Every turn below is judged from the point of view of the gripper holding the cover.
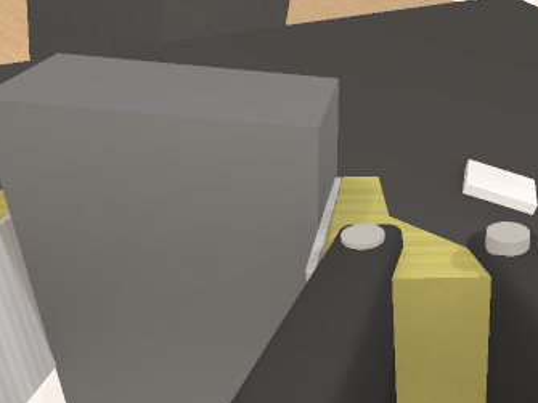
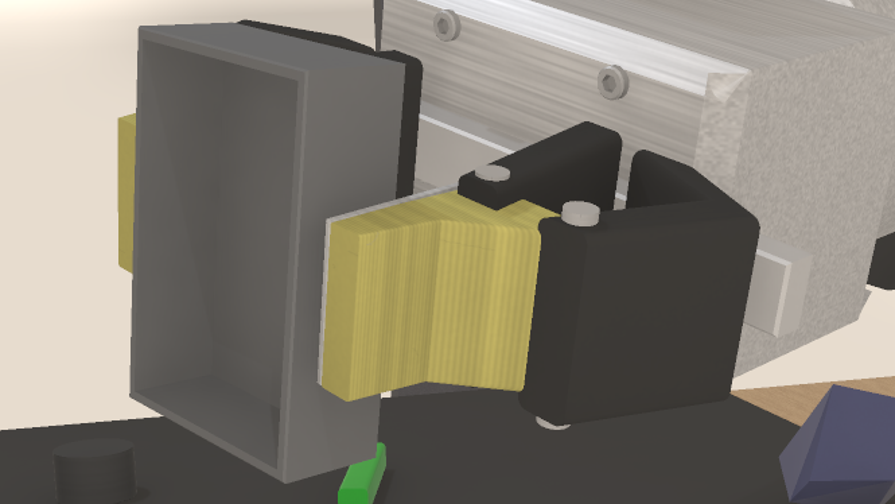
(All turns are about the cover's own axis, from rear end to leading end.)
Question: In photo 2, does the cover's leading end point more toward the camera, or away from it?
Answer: Toward

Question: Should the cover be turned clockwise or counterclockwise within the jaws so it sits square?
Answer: Counterclockwise
